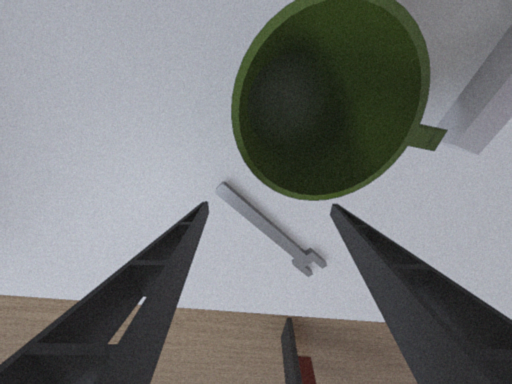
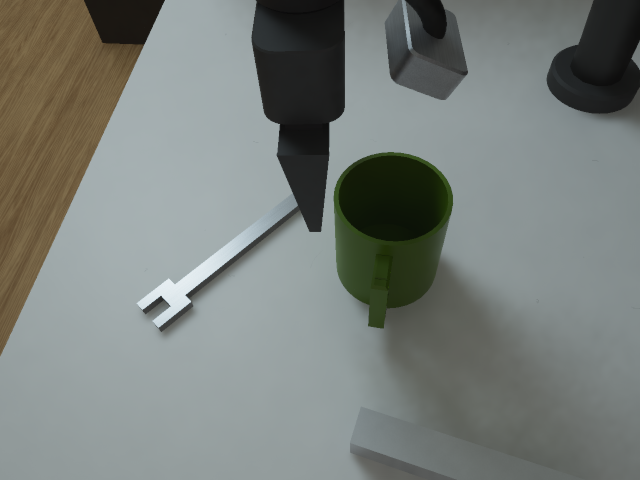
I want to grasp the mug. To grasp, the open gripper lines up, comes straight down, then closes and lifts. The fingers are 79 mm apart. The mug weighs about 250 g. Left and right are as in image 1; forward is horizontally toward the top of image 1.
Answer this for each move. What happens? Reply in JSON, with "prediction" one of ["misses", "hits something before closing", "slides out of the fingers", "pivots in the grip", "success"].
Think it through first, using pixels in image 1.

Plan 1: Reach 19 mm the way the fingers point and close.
Open fingertips: (214, 193) and (321, 195)
Their height above the table: 61 mm
Way in: clear.
Between the pads: nothing. They close 9 mm to the side of it.
Answer: {"prediction": "misses"}
